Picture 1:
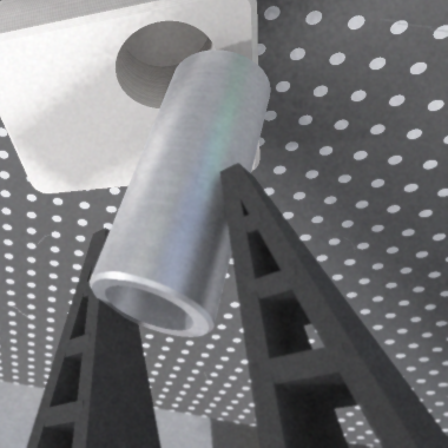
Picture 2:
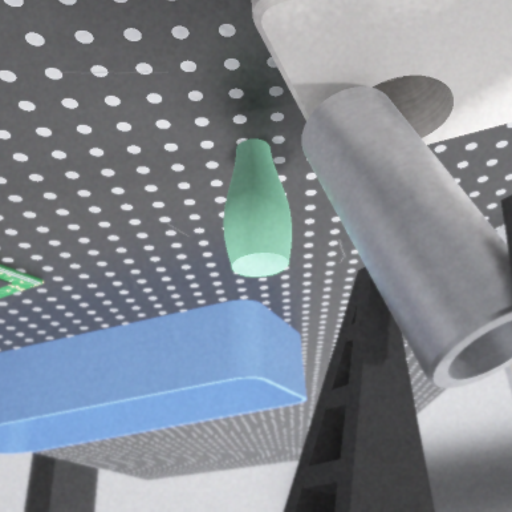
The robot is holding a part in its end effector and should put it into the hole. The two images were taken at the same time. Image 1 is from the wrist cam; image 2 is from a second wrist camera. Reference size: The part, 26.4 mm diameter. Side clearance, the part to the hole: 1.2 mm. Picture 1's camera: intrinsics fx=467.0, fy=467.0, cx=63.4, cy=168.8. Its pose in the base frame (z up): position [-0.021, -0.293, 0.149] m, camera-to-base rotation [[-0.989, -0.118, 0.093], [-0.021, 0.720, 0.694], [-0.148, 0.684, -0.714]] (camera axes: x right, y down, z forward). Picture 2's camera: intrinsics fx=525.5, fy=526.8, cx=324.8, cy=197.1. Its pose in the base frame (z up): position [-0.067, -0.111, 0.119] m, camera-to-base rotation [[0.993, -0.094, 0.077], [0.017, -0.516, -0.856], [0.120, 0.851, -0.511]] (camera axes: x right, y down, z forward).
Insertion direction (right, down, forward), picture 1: [0.15, -0.68, 0.71]
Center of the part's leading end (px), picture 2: x=349, y=130
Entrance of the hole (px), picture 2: x=400, y=113
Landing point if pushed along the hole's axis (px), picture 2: x=346, y=114
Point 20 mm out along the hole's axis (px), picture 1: x=165, y=109
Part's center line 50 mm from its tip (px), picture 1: x=170, y=240
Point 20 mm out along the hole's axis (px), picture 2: x=416, y=174
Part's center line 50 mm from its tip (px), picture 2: x=447, y=277
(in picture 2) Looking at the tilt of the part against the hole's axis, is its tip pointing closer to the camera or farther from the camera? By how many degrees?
Farther, 9°
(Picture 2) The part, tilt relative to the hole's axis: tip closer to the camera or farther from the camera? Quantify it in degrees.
Farther, 9°
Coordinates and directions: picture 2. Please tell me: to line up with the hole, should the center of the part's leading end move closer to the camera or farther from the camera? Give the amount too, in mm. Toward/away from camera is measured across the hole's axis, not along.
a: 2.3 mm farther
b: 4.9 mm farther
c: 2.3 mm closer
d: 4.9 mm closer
b
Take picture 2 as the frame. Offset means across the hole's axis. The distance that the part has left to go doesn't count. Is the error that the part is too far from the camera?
No
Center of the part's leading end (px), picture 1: x=219, y=88
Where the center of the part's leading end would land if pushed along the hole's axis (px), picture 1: x=217, y=77
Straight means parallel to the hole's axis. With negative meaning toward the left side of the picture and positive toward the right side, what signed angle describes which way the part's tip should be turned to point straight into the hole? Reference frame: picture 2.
+17°
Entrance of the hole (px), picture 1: x=165, y=67
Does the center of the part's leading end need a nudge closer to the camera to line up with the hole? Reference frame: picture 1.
Yes
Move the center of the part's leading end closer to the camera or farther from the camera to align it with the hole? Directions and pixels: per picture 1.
Closer
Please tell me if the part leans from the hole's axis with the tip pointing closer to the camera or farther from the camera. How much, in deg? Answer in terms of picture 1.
Closer, 8°
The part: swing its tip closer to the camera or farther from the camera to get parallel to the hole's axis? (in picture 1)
Farther
